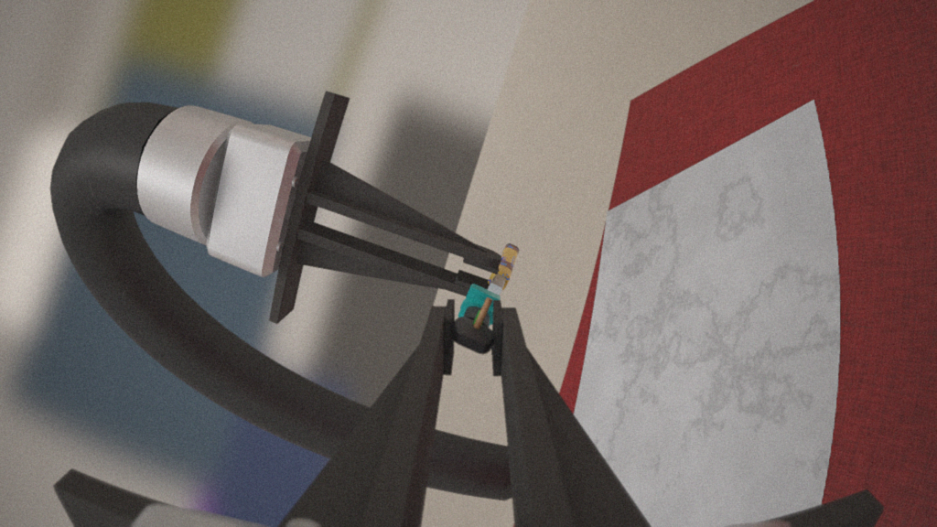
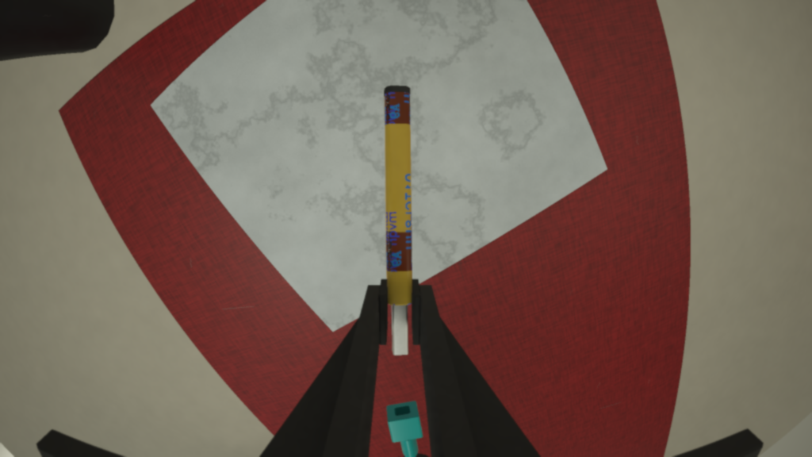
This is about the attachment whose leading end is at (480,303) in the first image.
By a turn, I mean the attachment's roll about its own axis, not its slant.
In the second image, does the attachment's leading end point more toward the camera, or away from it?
Toward
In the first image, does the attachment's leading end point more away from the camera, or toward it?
Away
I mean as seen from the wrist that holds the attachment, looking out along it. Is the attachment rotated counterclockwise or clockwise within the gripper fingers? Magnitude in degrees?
Clockwise, 23°
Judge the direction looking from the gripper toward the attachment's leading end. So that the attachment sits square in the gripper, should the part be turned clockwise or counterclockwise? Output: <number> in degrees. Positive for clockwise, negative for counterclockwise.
-23
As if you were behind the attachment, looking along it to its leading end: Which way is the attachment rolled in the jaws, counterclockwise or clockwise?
Clockwise
